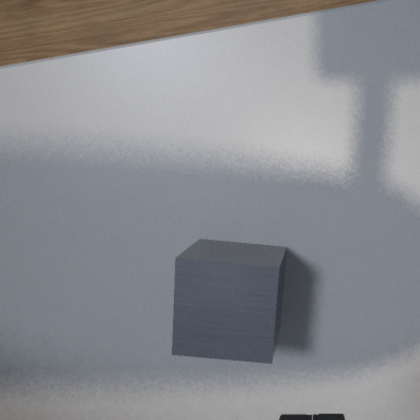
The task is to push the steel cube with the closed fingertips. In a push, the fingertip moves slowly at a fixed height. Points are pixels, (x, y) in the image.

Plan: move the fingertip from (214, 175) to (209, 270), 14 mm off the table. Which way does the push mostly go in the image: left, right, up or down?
down

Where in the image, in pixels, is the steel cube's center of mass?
(233, 297)

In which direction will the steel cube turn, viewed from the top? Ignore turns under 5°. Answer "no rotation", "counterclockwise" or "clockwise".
counterclockwise
